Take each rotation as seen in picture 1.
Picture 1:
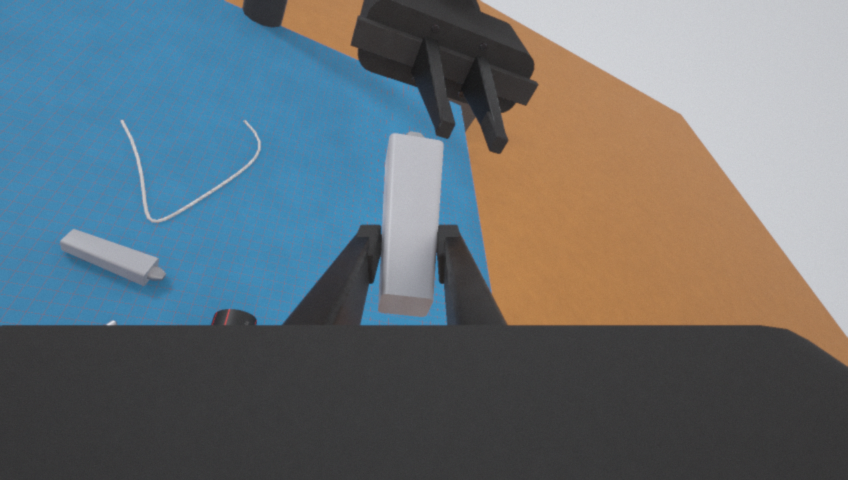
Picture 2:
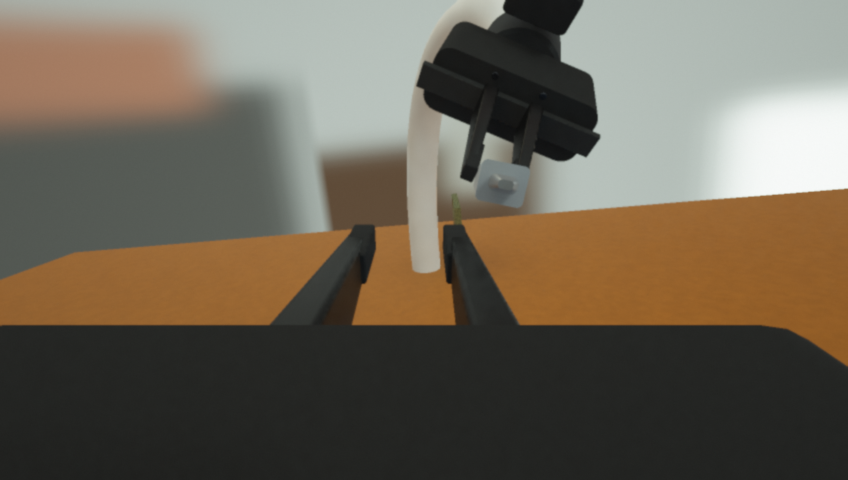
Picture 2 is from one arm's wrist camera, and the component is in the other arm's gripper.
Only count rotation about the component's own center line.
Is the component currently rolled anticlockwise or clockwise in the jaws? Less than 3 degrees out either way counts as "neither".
Clockwise
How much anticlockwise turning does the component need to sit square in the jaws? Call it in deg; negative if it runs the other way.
+11
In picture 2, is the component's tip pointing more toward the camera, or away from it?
Toward
